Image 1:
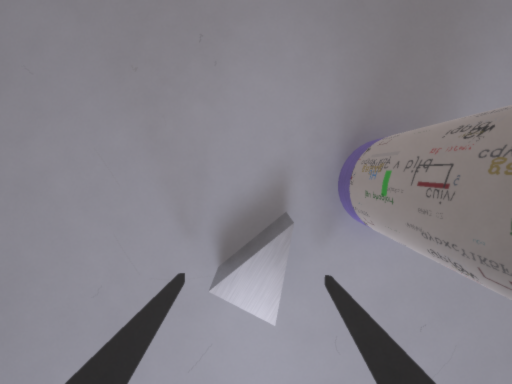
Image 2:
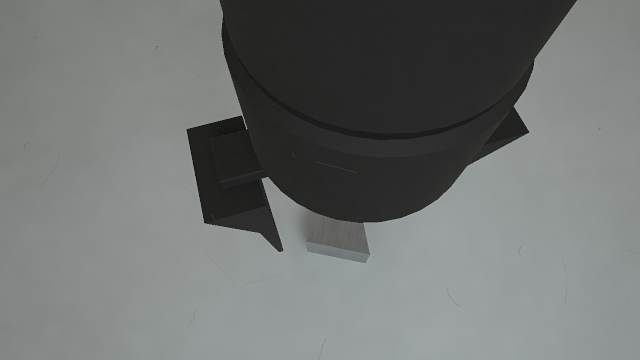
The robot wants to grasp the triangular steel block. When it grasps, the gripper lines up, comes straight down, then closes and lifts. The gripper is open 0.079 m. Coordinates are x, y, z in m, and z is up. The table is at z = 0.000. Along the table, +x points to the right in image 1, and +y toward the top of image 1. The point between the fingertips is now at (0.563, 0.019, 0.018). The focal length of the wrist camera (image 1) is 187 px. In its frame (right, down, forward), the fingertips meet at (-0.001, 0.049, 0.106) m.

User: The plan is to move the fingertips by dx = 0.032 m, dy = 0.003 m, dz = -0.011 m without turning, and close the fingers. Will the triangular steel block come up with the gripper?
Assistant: No

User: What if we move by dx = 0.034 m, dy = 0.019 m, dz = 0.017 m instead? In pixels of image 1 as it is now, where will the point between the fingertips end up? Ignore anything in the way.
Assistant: (328, 261)

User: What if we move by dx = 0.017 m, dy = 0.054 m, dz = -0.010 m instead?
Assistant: (283, 182)
